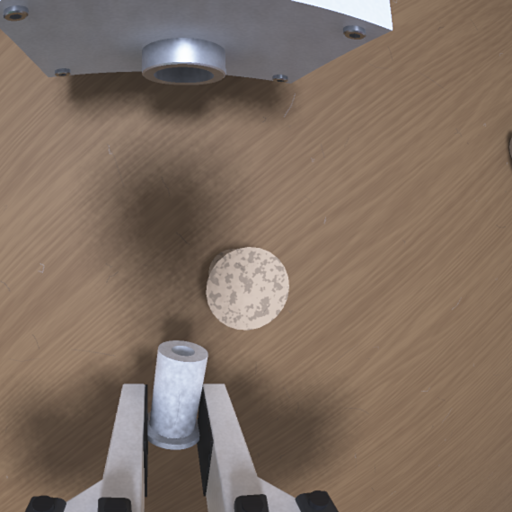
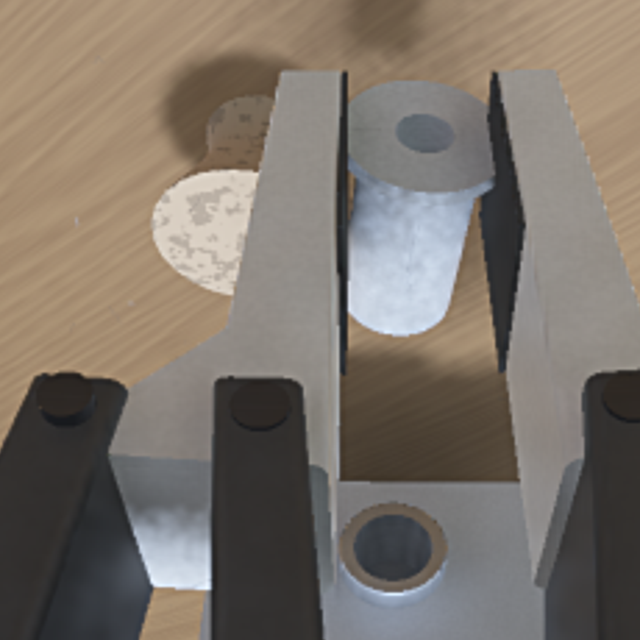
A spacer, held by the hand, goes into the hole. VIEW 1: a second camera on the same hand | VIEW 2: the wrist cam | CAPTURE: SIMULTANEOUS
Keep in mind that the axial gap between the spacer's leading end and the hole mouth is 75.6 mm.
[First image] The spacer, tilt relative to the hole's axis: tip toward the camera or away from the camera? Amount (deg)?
Away, 1°
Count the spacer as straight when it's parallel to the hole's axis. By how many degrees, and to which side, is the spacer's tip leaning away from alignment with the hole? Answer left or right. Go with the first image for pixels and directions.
6 degrees, right
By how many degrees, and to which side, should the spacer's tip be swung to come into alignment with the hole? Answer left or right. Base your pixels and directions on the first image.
6 degrees, left
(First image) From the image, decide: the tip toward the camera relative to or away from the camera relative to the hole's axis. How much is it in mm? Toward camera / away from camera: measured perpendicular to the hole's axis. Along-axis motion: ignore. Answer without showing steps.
Away, 1 mm
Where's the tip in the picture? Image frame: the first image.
(183, 350)
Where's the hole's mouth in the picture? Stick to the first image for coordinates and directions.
(183, 75)
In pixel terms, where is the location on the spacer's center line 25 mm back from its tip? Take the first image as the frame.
(172, 421)
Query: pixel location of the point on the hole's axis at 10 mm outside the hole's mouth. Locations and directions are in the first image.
(183, 111)
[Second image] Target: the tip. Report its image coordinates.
(395, 292)
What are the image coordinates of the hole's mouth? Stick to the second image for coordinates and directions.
(393, 547)
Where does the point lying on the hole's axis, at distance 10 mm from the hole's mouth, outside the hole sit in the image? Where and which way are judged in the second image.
(394, 523)
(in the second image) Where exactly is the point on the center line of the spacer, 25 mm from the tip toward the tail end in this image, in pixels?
(420, 156)
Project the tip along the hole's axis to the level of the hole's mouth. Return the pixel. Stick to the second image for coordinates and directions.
(387, 543)
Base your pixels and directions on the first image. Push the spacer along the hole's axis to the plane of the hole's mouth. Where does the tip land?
(187, 76)
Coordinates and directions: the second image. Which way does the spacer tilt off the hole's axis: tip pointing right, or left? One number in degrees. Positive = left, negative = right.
6
